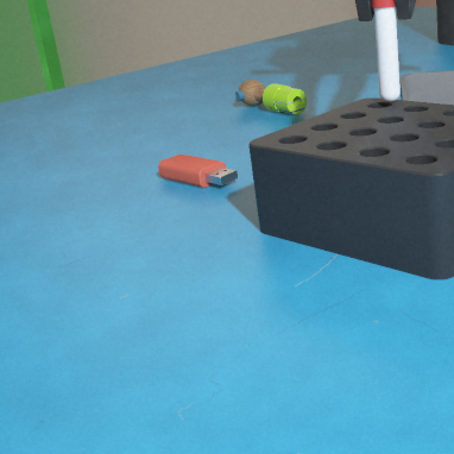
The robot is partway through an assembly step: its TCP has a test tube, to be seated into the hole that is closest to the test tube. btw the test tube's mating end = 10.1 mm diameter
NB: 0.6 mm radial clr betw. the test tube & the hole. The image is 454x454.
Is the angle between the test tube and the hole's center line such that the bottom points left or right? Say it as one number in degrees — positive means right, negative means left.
0
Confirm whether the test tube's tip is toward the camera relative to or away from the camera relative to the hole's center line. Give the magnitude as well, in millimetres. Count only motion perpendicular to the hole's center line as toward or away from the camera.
Unclear from this view: probably between 0 mm and 11 mm away. I'd look again from closer, or from another side.
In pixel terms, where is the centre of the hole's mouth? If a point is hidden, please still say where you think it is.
(379, 104)
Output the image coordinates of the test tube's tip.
(390, 101)
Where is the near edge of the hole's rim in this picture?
(379, 107)
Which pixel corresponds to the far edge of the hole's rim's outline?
(379, 102)
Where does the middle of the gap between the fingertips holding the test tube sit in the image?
(382, 5)
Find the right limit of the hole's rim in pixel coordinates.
(391, 104)
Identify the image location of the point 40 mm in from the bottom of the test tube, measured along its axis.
(385, 18)
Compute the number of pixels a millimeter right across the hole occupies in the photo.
2.1
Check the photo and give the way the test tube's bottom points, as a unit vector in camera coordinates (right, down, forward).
[0.08, 0.94, 0.33]
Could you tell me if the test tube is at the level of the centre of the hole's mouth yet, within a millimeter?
Yes
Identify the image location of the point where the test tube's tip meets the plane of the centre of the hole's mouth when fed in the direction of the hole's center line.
(390, 102)
